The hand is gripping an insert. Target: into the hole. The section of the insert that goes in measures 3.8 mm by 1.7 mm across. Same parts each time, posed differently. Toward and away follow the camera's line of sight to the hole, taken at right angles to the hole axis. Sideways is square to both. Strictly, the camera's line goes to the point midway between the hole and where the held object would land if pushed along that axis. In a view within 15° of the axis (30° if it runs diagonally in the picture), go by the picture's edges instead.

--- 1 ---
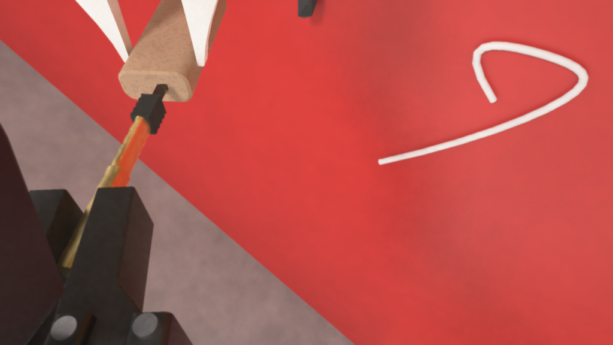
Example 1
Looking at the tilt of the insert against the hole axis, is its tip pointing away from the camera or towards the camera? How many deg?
Towards, 0.8°
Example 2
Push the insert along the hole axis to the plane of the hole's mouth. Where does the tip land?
(164, 83)
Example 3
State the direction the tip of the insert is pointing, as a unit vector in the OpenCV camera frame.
[0.12, -0.77, 0.63]

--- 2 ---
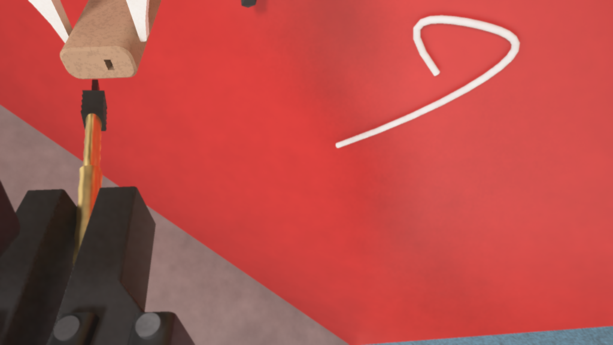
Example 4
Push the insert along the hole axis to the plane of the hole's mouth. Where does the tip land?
(105, 61)
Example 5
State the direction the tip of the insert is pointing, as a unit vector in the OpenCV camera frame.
[-0.24, -0.79, 0.57]

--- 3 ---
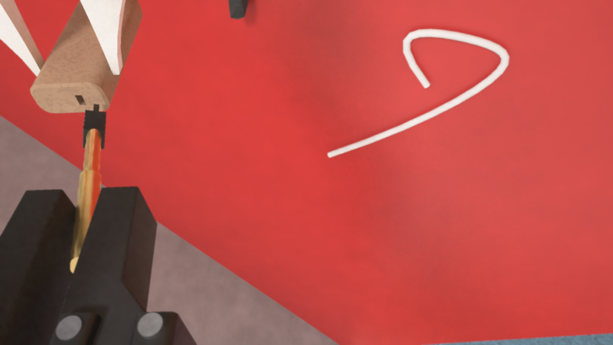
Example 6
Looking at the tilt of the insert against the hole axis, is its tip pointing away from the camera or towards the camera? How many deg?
Away, 15.2°
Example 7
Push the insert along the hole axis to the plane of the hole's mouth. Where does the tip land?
(98, 103)
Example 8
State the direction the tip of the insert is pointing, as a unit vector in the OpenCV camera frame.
[-0.29, -0.65, 0.71]

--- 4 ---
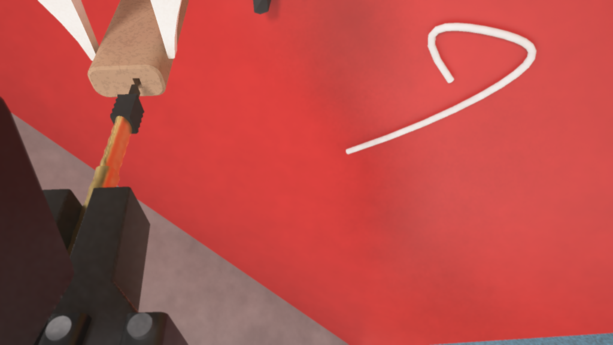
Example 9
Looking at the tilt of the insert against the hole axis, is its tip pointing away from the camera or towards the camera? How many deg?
0.0°
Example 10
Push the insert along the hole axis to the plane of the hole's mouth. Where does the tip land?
(137, 83)
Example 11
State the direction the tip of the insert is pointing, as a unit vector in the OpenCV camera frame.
[-0.03, -0.77, 0.64]

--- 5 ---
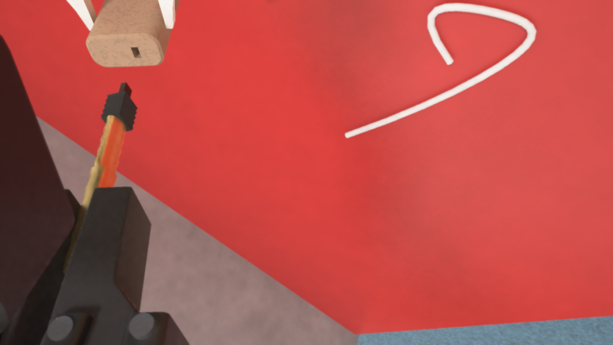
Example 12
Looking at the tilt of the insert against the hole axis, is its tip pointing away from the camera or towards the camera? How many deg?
Away, 1.6°
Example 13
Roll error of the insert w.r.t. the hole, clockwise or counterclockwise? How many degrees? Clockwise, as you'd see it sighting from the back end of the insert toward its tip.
Counterclockwise, 11.2°
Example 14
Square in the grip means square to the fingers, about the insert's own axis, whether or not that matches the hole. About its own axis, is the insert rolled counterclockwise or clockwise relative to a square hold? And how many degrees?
Counterclockwise, 11.2°
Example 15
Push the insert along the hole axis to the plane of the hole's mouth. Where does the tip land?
(133, 65)
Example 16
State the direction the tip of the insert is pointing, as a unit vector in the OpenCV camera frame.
[-0.08, -0.78, 0.62]

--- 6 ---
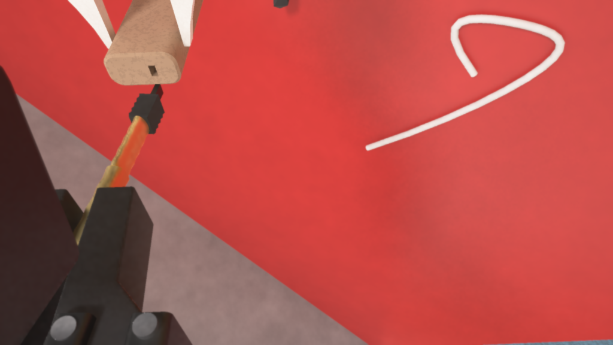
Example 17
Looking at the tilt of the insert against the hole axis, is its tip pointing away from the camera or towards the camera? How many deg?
Towards, 3.0°
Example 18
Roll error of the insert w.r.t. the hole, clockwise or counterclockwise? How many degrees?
Clockwise, 1.8°
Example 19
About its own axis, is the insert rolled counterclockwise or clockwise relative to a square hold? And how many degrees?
0.0°
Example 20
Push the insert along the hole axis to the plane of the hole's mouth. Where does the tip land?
(162, 78)
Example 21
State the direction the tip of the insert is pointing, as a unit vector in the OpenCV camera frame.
[0.11, -0.77, 0.63]

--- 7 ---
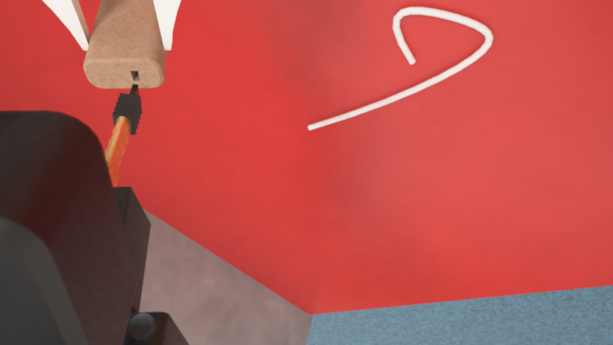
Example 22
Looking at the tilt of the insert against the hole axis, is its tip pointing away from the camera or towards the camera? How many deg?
Away, 2.5°
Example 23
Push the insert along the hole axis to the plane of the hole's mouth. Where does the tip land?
(137, 81)
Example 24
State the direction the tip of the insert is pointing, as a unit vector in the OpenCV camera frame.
[-0.03, -0.77, 0.64]

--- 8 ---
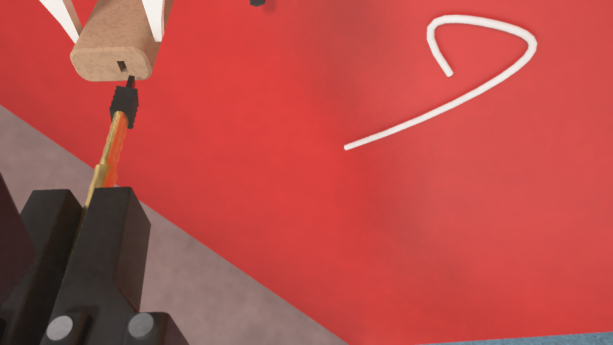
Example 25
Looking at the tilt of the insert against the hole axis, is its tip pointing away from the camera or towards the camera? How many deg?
Towards, 3.7°
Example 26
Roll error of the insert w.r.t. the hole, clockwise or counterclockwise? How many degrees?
Clockwise, 15.0°
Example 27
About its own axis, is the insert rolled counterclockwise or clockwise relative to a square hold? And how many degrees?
Clockwise, 15.0°
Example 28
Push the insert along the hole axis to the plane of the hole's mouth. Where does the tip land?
(133, 75)
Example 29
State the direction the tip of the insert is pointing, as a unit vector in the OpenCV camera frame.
[-0.03, -0.82, 0.58]
